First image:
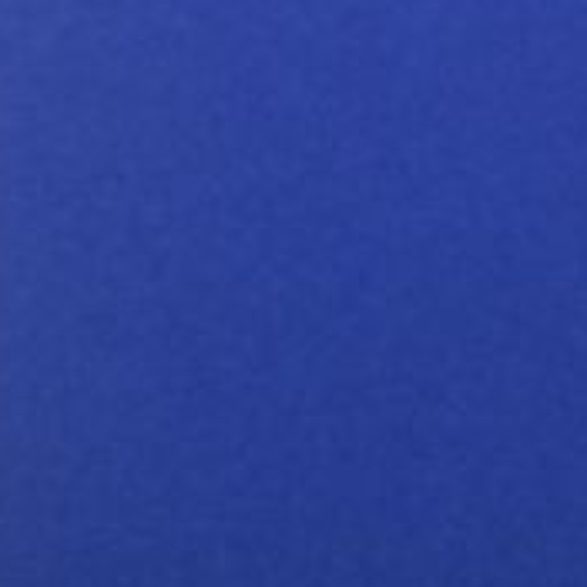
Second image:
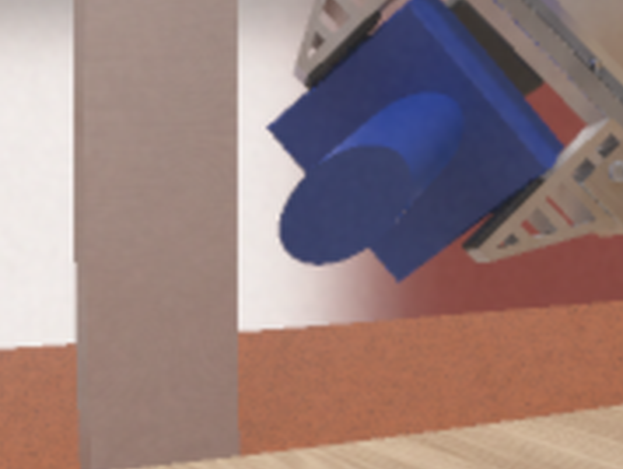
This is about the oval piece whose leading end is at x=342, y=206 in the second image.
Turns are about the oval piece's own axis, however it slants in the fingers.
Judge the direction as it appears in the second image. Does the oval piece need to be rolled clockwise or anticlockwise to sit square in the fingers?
Anticlockwise

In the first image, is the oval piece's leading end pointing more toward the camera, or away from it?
Away
